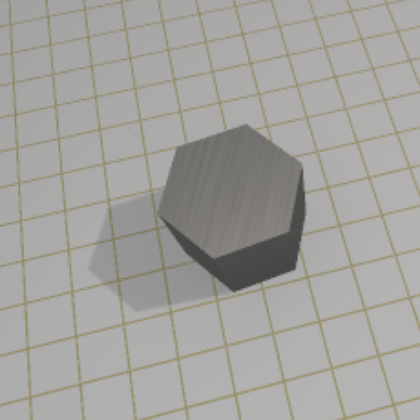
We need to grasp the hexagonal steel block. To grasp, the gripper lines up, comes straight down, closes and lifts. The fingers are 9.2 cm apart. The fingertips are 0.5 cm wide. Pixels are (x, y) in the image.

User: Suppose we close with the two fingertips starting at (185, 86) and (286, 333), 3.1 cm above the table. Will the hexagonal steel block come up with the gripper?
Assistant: Yes.
